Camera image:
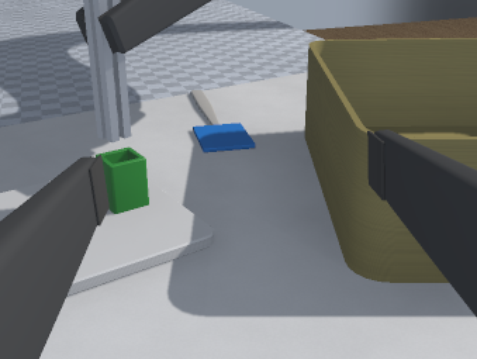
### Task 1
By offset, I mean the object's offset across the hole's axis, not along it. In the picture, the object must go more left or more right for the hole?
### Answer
More right
